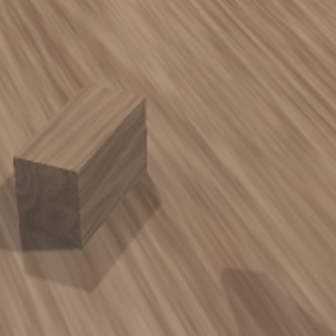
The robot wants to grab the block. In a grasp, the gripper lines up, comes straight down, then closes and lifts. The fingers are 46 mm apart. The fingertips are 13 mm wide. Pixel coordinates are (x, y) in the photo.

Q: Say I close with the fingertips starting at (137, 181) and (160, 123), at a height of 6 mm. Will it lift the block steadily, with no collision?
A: No.
